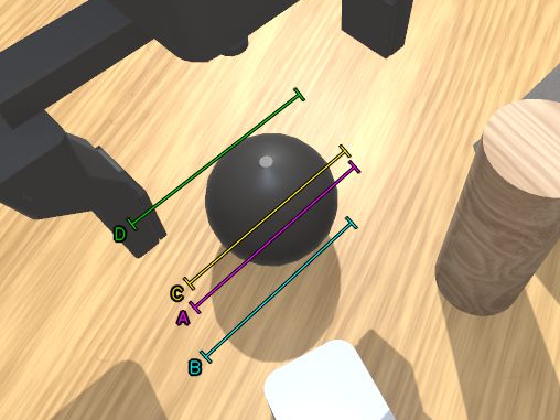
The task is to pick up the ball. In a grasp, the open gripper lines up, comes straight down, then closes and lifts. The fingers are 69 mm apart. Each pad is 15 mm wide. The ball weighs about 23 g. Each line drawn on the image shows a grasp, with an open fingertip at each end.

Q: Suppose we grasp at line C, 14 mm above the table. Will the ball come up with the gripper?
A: Yes
